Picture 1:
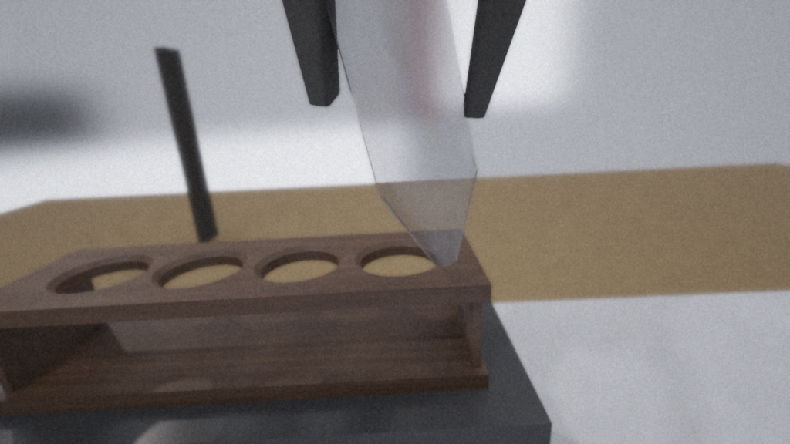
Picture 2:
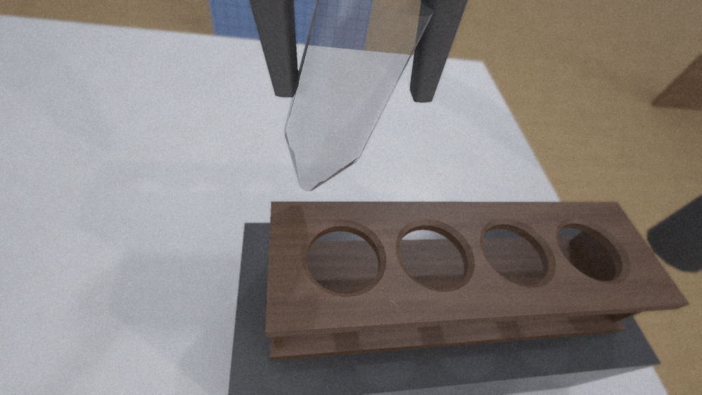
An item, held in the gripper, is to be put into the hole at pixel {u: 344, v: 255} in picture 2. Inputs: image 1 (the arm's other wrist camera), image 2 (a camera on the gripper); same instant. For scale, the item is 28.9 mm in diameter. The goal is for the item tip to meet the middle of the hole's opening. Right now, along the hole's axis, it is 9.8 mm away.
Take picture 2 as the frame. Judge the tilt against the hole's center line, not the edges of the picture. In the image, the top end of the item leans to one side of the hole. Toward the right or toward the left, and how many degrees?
Toward the right, 11°
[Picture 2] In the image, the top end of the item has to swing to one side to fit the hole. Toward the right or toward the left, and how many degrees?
Toward the left, 11°
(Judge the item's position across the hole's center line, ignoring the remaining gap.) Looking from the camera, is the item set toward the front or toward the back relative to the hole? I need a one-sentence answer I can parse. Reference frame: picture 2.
It is set toward the back.
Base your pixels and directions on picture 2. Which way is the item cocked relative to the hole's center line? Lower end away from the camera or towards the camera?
Towards
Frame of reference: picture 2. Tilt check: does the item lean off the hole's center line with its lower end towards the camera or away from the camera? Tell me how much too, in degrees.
Towards, 3°
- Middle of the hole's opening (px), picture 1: (398, 256)
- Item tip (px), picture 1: (445, 260)
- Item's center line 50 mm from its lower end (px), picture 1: (407, 94)
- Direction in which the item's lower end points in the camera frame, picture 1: [0.24, 0.91, 0.33]
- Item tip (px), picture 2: (307, 184)
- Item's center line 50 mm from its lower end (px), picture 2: (346, 80)
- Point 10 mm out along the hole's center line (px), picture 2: (348, 242)
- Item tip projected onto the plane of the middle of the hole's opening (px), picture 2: (306, 198)
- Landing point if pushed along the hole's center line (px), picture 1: (445, 289)
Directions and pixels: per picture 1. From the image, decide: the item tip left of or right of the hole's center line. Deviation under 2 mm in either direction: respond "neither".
Right
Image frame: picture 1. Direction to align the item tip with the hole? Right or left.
Left
